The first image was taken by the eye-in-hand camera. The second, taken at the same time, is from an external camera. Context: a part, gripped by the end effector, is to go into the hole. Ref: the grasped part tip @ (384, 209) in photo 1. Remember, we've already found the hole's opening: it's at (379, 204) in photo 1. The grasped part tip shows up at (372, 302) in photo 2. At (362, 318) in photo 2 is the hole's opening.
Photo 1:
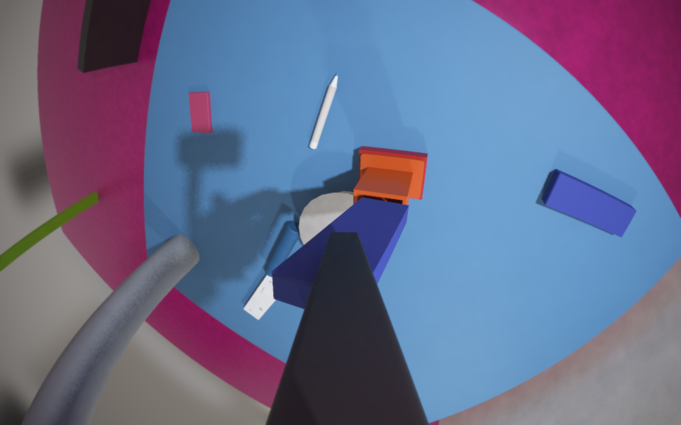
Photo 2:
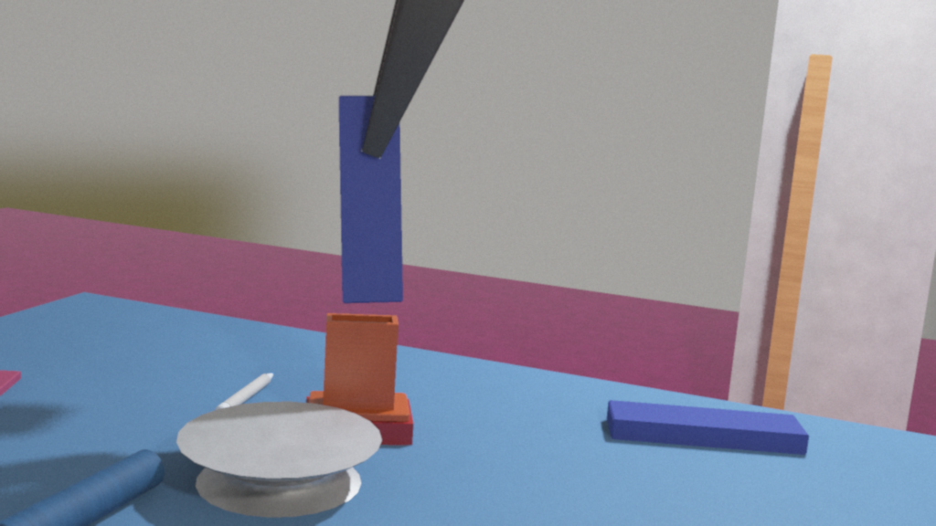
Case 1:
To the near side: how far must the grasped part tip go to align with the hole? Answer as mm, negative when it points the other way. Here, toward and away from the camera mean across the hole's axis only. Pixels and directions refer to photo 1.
-4
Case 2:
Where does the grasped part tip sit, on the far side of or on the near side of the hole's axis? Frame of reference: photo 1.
near side
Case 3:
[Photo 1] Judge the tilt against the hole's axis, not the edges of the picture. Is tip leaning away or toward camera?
away
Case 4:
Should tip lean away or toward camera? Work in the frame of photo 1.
toward
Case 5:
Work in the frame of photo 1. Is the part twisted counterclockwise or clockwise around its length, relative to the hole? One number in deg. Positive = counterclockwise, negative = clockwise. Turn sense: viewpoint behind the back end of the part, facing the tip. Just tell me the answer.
0
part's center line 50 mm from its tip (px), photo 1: (367, 230)
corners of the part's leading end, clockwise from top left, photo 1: (363, 198), (407, 206), (405, 220), (362, 212)
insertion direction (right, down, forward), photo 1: [0.30, -0.46, 0.83]
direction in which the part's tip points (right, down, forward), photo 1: [0.35, -0.28, 0.89]
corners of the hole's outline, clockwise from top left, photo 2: (331, 314), (391, 316), (393, 322), (331, 320)
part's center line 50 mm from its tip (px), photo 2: (371, 225)
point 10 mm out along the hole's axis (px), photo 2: (362, 303)
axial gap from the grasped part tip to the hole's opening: 11 mm
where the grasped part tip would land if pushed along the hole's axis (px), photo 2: (371, 318)
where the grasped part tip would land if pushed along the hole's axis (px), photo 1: (386, 203)
